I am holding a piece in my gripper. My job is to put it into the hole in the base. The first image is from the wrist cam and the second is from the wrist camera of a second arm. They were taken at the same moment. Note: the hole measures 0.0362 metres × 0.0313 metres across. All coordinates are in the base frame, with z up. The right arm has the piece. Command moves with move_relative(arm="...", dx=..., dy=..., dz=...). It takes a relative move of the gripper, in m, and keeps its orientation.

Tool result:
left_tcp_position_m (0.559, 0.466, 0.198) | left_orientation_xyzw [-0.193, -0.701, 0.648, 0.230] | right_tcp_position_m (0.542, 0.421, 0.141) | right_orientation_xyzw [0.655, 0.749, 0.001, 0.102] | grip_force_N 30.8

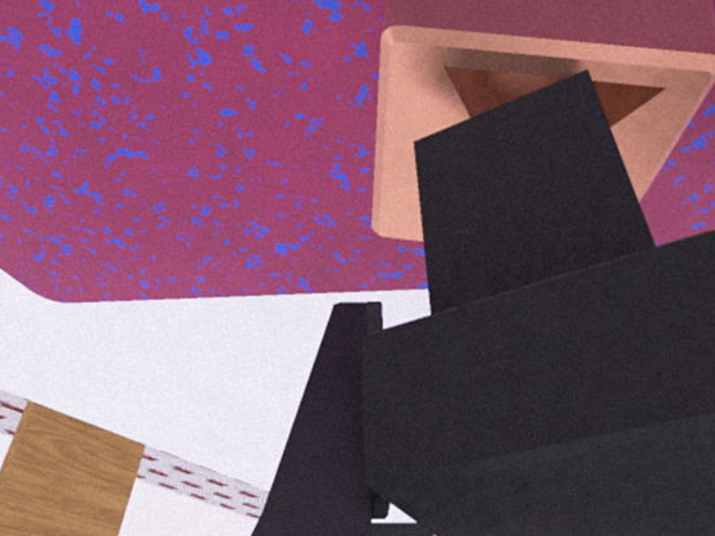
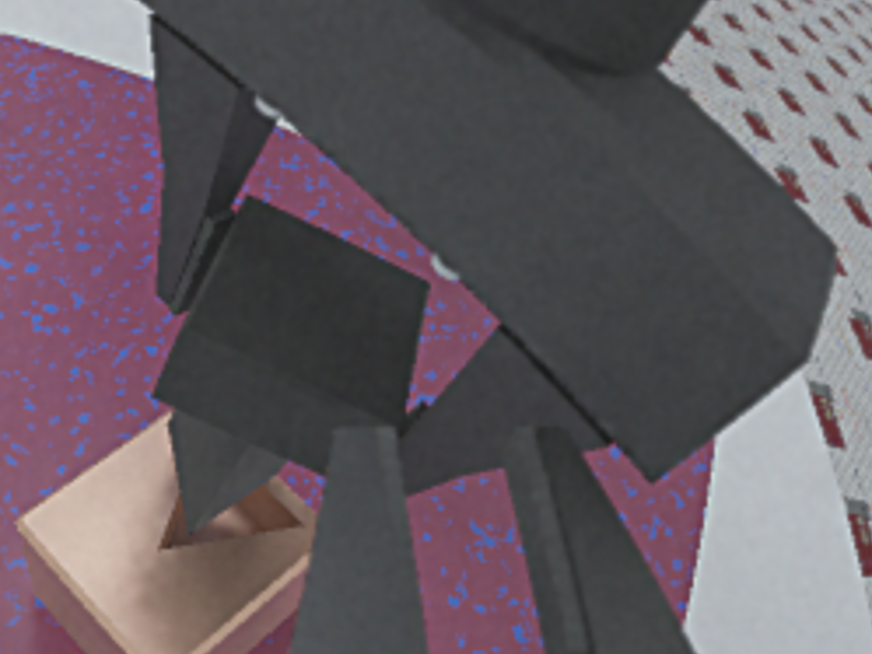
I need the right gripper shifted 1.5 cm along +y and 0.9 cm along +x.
move_relative(arm="right", dx=0.009, dy=0.015, dz=0.000)
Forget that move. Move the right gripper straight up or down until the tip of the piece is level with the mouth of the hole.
move_relative(arm="right", dx=0.000, dy=0.000, dz=-0.005)
